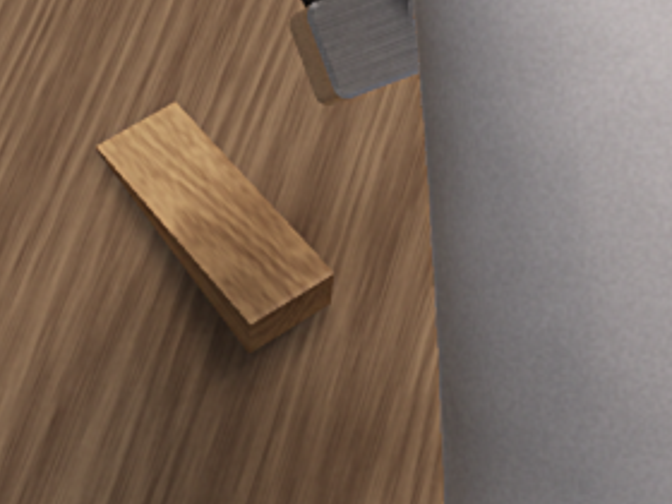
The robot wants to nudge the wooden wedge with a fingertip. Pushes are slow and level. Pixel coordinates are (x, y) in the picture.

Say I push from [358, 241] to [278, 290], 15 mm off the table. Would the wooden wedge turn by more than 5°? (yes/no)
yes
